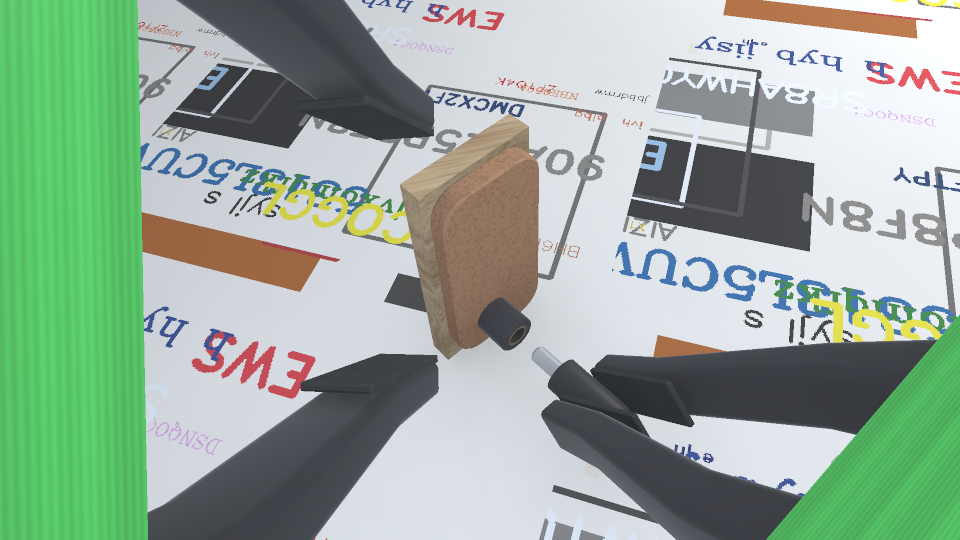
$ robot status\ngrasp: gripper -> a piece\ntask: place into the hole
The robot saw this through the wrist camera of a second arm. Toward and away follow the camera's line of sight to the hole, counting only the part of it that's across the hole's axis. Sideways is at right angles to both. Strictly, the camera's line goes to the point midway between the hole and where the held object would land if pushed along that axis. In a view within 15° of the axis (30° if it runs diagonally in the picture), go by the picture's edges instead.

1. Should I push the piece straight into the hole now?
Yes. It's lined up and straight, so guide it straight in.
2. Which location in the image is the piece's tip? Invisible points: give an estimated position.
x=536, y=351
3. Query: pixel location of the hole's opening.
x=517, y=335
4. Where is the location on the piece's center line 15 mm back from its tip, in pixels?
x=570, y=382
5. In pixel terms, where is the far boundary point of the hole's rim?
x=520, y=338
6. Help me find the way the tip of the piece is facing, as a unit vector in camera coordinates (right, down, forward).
[-0.65, -0.55, 0.52]
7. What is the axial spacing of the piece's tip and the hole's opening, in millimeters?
8.5
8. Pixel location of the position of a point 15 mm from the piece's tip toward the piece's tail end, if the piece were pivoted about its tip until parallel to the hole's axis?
x=571, y=382
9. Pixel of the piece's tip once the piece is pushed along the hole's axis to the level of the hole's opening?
x=517, y=335
